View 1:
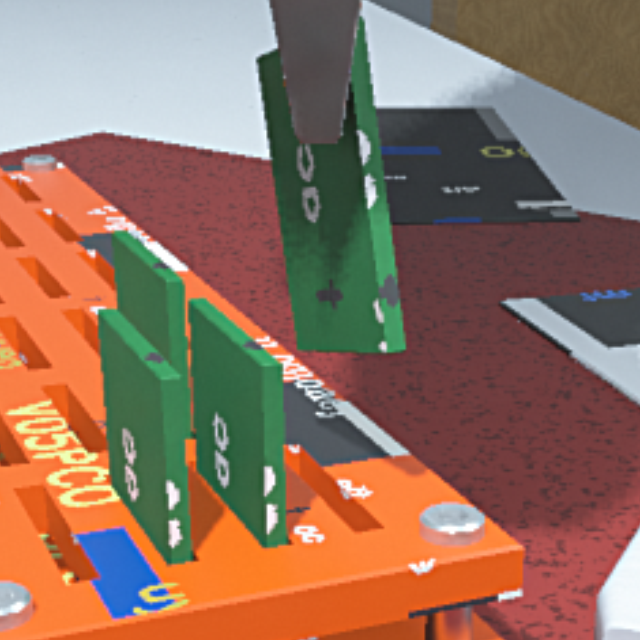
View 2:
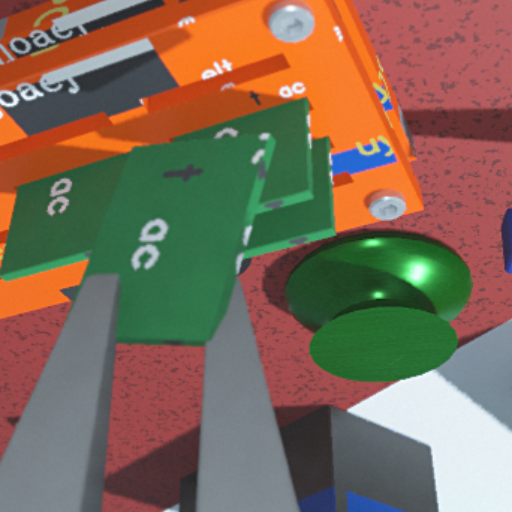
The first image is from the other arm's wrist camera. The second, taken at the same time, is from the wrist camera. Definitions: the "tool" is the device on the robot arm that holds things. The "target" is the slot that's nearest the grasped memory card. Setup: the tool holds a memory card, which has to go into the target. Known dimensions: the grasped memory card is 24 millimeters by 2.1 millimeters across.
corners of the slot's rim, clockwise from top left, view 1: (271, 449), (298, 444), (385, 527), (355, 533)
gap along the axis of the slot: 15.1 mm
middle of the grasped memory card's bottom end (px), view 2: (201, 142)
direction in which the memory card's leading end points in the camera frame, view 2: [0.24, -0.83, 0.50]
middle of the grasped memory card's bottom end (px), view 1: (348, 351)
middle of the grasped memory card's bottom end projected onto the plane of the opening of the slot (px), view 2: (205, 72)
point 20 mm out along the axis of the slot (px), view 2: (209, 179)
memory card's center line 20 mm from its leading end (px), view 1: (322, 158)
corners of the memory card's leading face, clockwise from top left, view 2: (132, 145), (269, 131), (276, 140), (139, 153)
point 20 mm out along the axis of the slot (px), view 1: (323, 310)
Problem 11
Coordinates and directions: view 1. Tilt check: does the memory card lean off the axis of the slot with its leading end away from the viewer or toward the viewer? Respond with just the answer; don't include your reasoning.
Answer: toward
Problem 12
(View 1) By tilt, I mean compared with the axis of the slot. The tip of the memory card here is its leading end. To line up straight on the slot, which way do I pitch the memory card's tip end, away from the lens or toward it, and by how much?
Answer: Away from the lens, 14°
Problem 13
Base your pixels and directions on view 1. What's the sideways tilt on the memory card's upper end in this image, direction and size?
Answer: Left, 7°
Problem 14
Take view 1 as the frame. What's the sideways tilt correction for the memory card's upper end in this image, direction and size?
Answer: Right, 7°
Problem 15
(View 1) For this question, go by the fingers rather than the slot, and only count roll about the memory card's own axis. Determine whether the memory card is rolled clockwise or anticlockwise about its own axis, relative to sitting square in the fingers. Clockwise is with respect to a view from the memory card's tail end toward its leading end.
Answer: anticlockwise
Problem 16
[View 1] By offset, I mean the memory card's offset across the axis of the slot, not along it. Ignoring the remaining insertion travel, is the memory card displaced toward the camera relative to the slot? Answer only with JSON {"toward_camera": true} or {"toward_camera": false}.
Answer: {"toward_camera": false}
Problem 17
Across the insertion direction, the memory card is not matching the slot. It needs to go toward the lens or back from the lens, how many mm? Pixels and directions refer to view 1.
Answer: Toward the lens, 1.1 mm.
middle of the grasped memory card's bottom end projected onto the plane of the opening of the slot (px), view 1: (349, 482)
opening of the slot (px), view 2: (213, 84)
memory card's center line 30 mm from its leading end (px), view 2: (139, 327)
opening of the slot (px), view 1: (325, 486)
